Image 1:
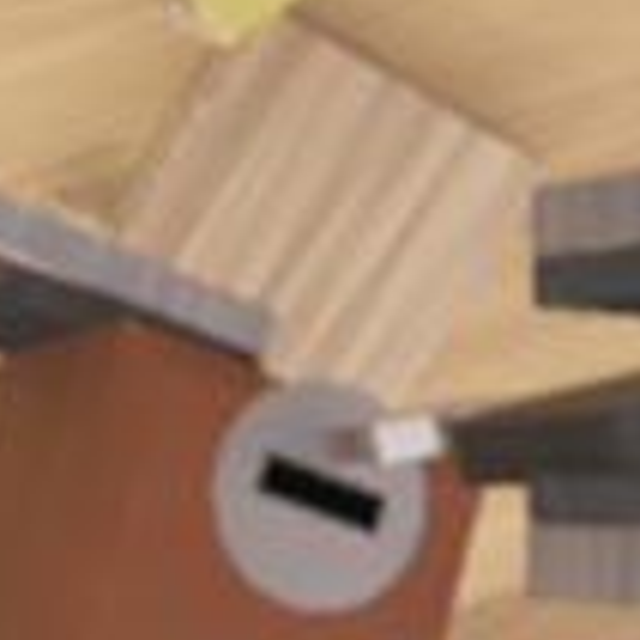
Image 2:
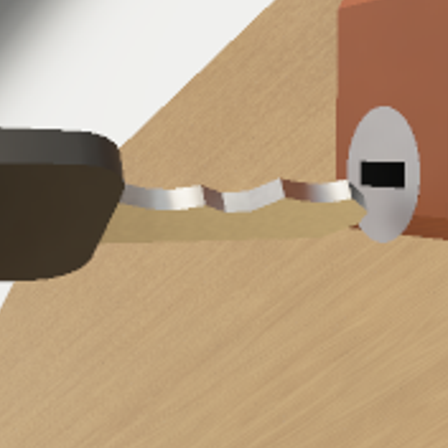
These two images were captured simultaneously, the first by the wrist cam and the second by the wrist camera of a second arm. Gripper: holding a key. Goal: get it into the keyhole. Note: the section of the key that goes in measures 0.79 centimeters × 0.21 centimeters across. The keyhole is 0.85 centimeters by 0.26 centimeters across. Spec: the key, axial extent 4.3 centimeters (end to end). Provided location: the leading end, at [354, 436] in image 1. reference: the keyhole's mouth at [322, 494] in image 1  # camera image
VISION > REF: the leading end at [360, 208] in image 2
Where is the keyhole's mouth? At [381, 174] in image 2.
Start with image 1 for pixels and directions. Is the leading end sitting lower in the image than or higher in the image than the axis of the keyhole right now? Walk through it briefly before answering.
Leading end at [354, 436], keyhole at [322, 494]
Gap along the axis ≈ 2.4 mm
Pushed straight in, it lands at [337, 439]
Its miss has a component of 52.4 px toward the top of the picture
Scale that way ≈ 16.68 px/mm
Offset = 52.4 / 16.68 = 3.1 mm
So: higher
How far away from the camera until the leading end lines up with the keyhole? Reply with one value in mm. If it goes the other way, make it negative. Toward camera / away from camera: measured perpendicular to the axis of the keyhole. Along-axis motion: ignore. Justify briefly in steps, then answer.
Image 1: leading end at [354, 436], keyhole at [322, 494]
Image 2: leading end at [360, 208], keyhole at [381, 174]
Let g be the gap along the axis, d the offset away from image 1's camera, and s the offset downward in image 1
s ≈ -3.1 mm
In image 1 it looks 2.3 mm out along the axis: 0.43 g + 0.9 d + 0.02 s = 2.3
In image 2 it looks 2.1 mm out along the axis: 0.85 g + 0.48 d + 0.23 s = 2.1
Solving: g = 2.5 mm, d = 1.4 mm
So: -1.4
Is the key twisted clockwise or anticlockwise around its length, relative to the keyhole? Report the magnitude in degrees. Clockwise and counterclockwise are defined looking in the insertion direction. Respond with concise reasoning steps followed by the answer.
Across its leading end, its midline runs from [350, 419] to [358, 453]
Matched to the keyhole, that would run from [359, 420] to [350, 453]
So it's rolled about 33° anticlockwise
So: anticlockwise, 33°
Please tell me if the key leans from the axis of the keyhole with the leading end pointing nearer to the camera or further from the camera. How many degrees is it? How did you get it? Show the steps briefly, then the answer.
If it were straight, the key would be seen about 27° from end-on
It's seen about 28° from end-on
Its rear end leans 28 - 27 = 1° further from the camera, so its leading end points nearer to the camera
So: nearer, 1°
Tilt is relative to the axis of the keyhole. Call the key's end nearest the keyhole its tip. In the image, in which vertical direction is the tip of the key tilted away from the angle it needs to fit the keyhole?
Up
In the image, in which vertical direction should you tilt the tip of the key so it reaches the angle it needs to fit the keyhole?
Down
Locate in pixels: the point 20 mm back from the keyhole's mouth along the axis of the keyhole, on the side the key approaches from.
[485, 476]
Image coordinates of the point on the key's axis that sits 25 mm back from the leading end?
[590, 414]
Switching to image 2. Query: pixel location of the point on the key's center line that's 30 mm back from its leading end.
[28, 211]
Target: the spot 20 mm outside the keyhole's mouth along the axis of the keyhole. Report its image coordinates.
[186, 173]
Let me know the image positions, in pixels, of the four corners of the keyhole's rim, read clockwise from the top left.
[360, 161], [404, 161], [404, 188], [360, 186]
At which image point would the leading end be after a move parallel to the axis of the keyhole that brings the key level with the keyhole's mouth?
[381, 208]
